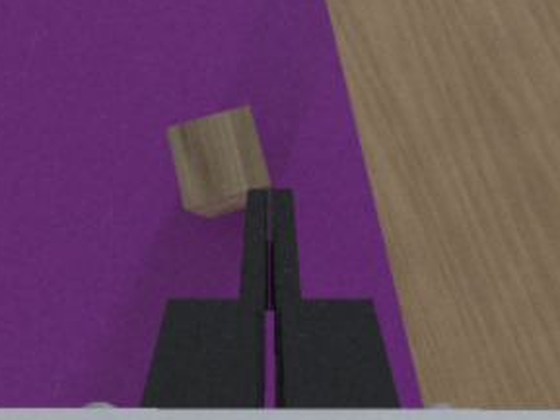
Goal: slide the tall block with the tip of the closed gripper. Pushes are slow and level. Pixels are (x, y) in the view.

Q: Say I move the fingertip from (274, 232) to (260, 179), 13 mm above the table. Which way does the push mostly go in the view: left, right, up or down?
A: up

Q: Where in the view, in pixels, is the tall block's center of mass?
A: (226, 169)

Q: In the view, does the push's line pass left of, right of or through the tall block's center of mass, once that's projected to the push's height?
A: Right of it

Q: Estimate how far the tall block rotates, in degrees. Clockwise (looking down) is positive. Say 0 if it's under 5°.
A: -31
